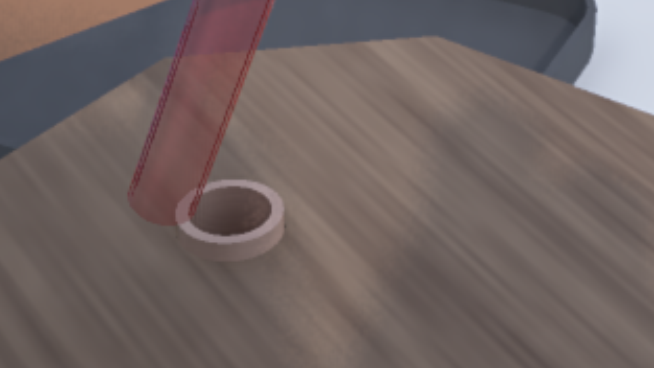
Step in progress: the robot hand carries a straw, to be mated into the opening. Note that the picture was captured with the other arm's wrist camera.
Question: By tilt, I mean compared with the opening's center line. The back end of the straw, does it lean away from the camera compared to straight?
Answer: No
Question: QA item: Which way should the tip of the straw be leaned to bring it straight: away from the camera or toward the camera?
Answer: The tip should be leaned 8° toward the camera.
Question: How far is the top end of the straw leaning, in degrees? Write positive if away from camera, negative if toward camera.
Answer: -8°
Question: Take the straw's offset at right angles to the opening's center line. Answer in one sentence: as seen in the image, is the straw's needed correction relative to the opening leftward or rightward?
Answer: Its needed correction is rightward.
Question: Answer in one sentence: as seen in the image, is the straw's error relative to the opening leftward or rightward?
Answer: Its error is leftward.
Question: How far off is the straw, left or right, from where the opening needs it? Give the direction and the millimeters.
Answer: 8 mm left
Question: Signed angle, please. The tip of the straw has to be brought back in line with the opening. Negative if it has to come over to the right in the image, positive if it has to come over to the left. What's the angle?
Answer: -17°
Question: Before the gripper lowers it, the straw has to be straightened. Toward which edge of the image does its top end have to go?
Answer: Left
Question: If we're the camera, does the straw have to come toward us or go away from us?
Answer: away from us
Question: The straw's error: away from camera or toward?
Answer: Toward the camera.
